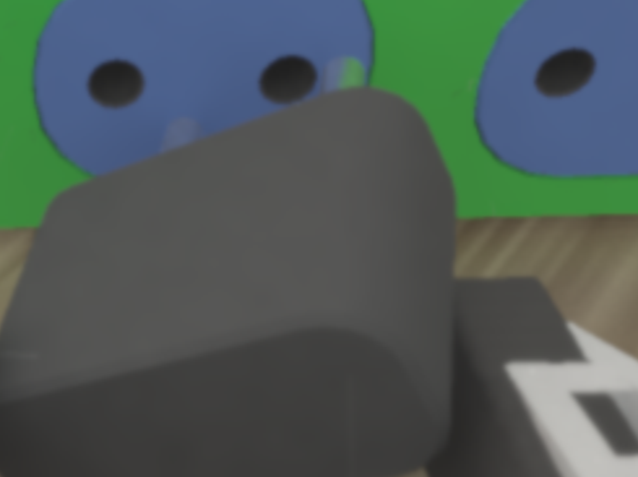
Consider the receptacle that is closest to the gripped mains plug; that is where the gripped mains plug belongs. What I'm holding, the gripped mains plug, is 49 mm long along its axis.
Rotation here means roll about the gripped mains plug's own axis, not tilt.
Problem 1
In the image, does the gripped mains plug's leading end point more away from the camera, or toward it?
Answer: away
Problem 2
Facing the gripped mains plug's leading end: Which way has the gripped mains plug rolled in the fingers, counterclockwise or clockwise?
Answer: clockwise
